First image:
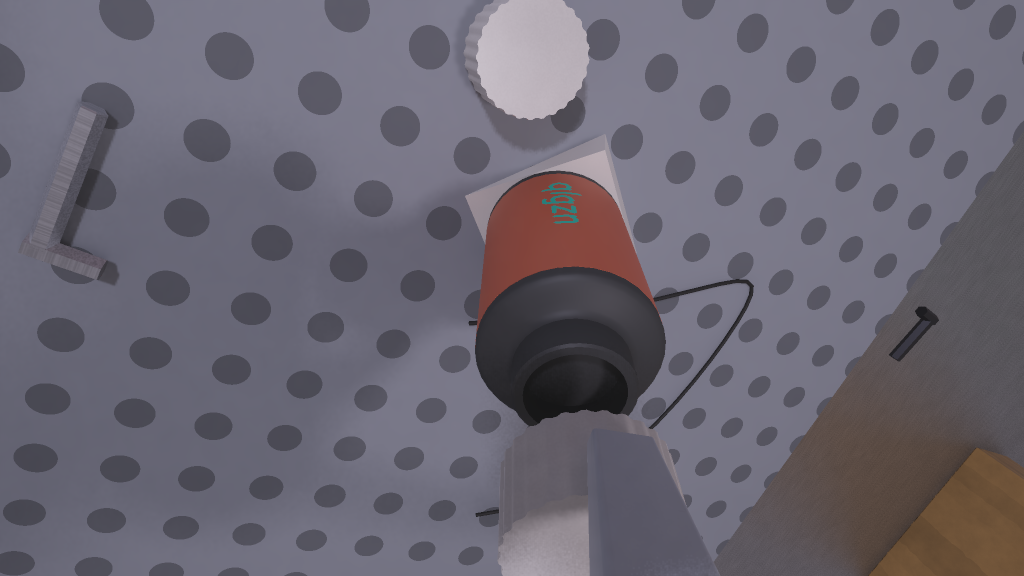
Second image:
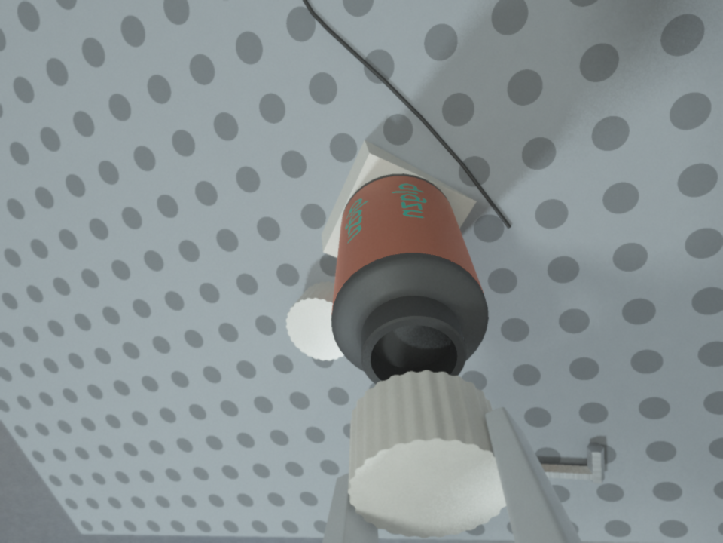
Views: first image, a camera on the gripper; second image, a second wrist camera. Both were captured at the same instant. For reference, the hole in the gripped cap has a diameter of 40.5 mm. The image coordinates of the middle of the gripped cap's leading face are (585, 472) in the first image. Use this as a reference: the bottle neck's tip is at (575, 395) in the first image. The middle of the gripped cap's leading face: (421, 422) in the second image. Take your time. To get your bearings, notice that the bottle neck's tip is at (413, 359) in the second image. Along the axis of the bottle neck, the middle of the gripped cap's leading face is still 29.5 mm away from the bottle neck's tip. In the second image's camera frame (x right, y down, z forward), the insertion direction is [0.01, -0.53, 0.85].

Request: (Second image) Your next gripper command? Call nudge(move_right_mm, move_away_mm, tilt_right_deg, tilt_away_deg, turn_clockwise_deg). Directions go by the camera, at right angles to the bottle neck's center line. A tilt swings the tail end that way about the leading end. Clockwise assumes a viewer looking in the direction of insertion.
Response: nudge(0.1, 0.1, 0, 0, 0)
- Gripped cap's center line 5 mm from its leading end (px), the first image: (587, 488)
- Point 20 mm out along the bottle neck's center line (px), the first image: (581, 445)
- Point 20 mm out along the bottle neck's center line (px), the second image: (418, 400)
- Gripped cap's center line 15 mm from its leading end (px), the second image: (426, 463)
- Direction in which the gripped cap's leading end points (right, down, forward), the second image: [0.01, -0.53, 0.85]
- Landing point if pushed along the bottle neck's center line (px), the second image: (413, 359)
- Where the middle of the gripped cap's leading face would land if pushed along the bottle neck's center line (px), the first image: (575, 395)
